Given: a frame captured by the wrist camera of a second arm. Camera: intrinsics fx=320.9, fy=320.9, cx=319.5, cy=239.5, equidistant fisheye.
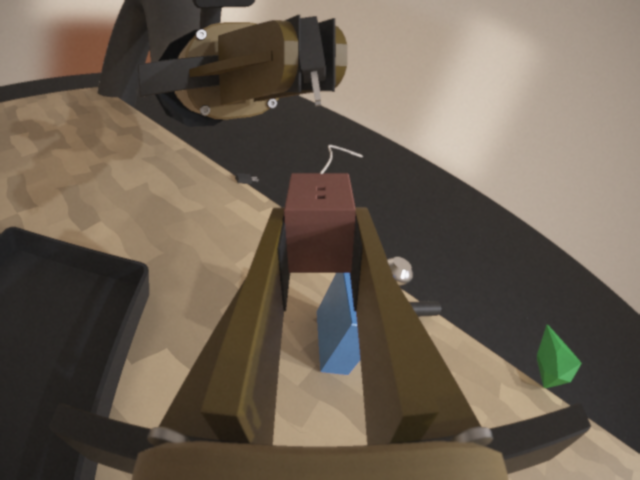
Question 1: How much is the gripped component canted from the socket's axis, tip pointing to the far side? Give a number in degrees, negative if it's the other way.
-25

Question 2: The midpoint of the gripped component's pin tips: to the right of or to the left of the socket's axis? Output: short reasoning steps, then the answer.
Tip at (318, 103), socket at (320, 192)
Gap along the axis ≈ 24.8 mm
Pushed straight in, it lands at (318, 186)
Its miss has a component of 2.5 px left
Scale that way ≈ 3.47 px/mm
Offset = 2.5 / 3.47 = 0.7 mm
Final answer: left

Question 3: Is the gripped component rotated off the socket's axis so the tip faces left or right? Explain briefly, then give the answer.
Tip at (318, 103)
20 mm back along its center line: (308, 37)
If it were straight, that would be at (318, 28)
The difference has a component of 10.7 px left
At about 3.85 px/mm, that's 10.7 / 3.85 = 2.8 mm
Its back end leans asin(2.8 / 20) = 8° that way, so its tip points right
Final answer: right

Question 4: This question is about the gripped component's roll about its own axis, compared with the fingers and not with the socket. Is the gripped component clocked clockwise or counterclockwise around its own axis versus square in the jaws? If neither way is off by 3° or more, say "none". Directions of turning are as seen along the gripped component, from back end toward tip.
clockwise

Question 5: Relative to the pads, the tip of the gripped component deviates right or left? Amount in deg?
left, 2°

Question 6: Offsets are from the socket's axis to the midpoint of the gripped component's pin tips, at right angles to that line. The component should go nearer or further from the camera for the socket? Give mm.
Nearer, 3.7 mm.

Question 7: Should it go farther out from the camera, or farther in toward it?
Farther in toward the camera, 3.7 mm.

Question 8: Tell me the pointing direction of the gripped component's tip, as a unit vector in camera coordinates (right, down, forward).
[0.14, 0.98, 0.17]

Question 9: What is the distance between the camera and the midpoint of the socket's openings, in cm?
9.1 cm

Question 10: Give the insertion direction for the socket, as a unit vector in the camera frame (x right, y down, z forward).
[0.00, 0.82, 0.58]

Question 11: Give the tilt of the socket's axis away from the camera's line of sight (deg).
63°
